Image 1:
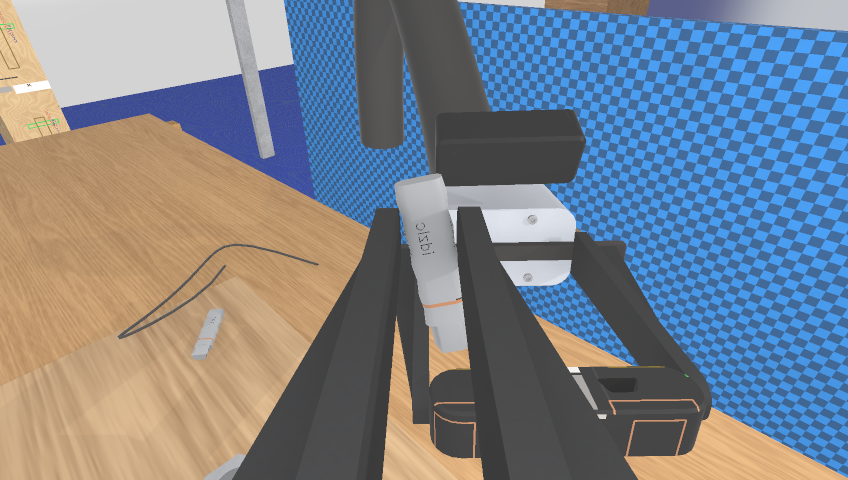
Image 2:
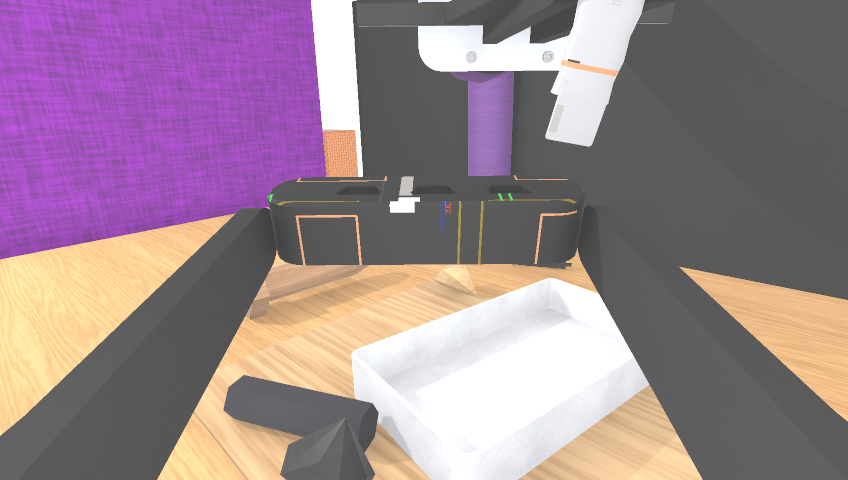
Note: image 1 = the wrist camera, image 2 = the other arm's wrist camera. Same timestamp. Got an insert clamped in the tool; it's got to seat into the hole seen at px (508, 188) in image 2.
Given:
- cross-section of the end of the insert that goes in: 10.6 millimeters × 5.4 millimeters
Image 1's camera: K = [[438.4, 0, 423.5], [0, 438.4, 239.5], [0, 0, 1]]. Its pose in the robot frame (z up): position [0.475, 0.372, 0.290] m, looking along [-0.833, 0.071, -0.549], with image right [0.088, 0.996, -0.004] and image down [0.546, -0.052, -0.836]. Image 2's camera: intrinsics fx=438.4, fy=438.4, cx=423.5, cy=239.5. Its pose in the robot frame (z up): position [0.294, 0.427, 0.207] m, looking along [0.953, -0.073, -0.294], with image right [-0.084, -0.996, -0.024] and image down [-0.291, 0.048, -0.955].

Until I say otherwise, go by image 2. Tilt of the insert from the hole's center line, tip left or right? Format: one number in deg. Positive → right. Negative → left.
-11

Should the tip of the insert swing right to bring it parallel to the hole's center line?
Yes

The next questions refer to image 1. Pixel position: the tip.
[454, 345]

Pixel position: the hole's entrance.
[493, 385]

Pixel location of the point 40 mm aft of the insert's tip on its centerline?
[424, 211]

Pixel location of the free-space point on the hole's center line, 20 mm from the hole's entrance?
[497, 326]

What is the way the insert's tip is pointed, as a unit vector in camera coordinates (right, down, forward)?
[0.20, 0.91, 0.37]

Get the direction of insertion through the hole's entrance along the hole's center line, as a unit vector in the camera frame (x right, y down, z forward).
[0.02, 0.92, 0.39]

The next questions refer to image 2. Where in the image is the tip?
[565, 139]

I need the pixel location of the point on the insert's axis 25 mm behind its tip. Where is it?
[606, 15]

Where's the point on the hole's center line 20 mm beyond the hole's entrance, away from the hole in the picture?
[515, 102]

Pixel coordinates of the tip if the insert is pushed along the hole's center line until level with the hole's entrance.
[558, 191]

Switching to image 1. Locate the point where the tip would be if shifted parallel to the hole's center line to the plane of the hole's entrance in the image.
[453, 381]

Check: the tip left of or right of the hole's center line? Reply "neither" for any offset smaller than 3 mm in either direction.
Left

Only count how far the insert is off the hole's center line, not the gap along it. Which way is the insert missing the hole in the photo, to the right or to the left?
It's missing it to the left.
